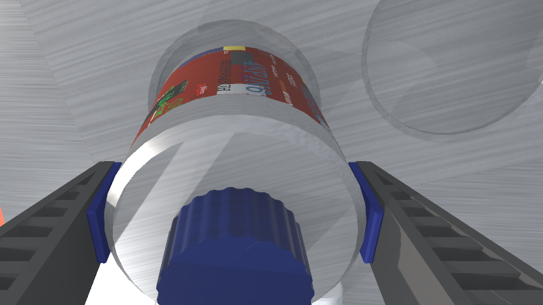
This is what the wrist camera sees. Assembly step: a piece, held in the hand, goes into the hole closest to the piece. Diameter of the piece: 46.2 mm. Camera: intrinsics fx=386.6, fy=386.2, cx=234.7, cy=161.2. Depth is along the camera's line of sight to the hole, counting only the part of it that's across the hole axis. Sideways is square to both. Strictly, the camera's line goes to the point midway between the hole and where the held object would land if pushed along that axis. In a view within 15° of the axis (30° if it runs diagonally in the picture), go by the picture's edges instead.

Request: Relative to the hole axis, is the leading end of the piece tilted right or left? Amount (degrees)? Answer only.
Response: Left, 8°
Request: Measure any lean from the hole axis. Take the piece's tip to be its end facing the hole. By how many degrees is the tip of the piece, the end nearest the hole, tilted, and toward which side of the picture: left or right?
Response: 8° to the left
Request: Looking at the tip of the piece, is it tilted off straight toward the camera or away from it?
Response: Toward
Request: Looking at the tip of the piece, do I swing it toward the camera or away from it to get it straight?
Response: Away
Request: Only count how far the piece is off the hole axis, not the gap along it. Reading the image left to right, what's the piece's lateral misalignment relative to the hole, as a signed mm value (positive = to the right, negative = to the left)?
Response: +1.4 mm
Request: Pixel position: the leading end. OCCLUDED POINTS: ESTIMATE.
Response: (235, 116)
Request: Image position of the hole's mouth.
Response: (232, 111)
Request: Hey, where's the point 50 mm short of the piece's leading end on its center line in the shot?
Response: (235, 215)
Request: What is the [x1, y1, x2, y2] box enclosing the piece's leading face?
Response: [166, 47, 304, 175]
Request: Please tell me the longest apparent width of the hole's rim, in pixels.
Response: 162 px
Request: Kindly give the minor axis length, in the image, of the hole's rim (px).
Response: 155 px
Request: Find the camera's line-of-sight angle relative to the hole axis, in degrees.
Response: 17°
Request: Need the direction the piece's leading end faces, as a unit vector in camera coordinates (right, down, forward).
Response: [0.00, -0.48, 0.88]
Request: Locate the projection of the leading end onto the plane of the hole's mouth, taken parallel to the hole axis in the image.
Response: (236, 113)
